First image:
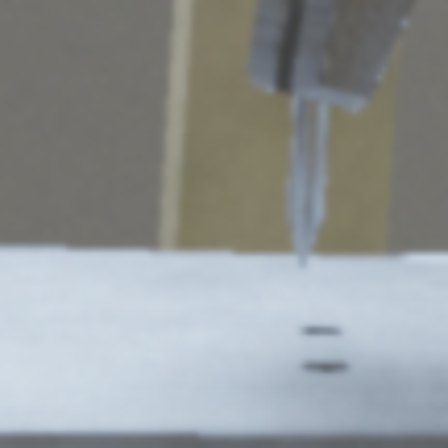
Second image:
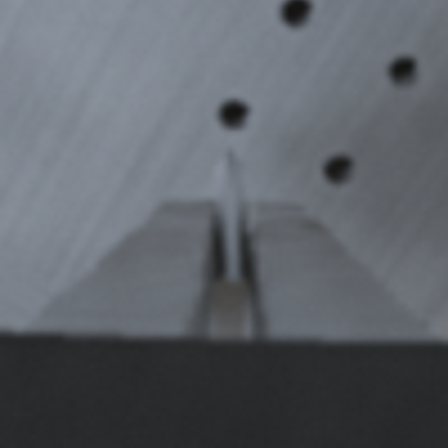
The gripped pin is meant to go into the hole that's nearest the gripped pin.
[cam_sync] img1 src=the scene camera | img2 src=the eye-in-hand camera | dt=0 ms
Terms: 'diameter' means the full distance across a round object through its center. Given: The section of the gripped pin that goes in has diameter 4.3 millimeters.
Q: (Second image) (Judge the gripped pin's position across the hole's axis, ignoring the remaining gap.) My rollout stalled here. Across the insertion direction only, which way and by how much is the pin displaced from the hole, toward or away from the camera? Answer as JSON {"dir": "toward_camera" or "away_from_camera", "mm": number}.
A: {"dir": "away_from_camera", "mm": 3.0}
